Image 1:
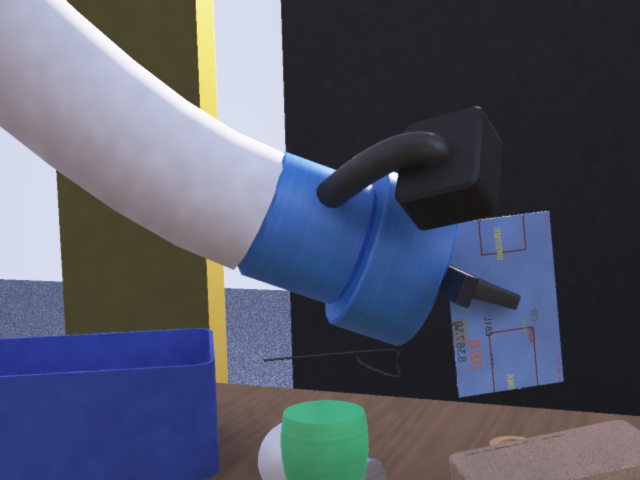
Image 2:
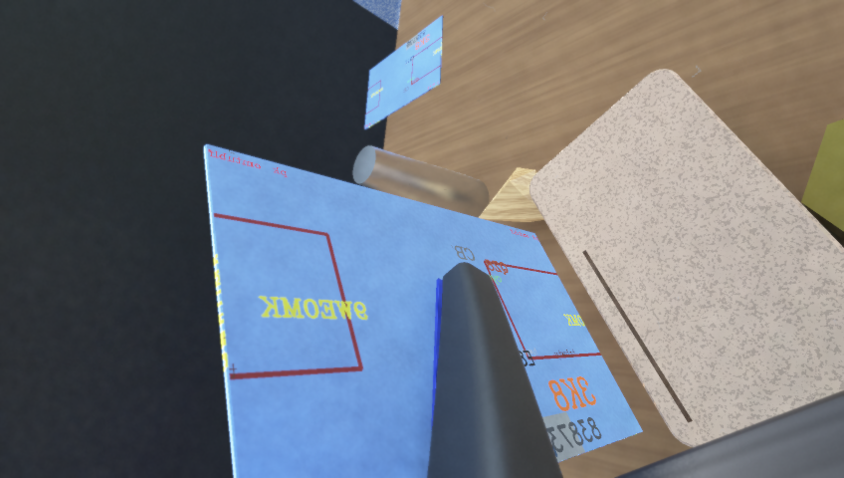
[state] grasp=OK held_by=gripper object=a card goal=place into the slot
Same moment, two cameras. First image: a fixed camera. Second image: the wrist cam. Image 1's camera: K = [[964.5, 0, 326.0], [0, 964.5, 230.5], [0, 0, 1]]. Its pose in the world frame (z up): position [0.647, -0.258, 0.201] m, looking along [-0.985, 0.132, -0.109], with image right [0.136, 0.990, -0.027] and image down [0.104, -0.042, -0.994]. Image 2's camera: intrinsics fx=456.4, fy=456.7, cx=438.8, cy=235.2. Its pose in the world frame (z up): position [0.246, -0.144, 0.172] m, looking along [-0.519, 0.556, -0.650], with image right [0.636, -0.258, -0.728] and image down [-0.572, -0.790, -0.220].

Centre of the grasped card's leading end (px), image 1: [511, 389]
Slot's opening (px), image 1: [513, 445]
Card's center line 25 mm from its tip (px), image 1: [507, 340]
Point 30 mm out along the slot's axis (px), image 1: [506, 387]
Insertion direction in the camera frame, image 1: [0.15, 0.98, 0.13]
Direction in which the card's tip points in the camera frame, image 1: [0.11, 0.99, 0.11]
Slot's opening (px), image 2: [631, 328]
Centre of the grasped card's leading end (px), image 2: [581, 321]
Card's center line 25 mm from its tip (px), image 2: [522, 318]
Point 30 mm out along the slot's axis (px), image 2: [583, 331]
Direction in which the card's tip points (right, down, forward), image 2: [0.71, 0.15, 0.69]
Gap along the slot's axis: 28.4 mm
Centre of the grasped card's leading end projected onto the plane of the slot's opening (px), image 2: [626, 319]
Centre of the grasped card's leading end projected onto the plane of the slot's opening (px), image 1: [518, 444]
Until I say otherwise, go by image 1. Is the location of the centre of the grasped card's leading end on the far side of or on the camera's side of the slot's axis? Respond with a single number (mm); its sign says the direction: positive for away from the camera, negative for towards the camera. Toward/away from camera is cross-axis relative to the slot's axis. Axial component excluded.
+0.8
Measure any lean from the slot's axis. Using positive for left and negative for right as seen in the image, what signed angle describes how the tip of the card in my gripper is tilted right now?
2°
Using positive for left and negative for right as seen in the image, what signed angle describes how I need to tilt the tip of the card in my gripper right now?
-2°
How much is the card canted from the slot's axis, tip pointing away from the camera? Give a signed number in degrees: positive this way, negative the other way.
-1
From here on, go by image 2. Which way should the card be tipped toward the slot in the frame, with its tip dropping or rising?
rising
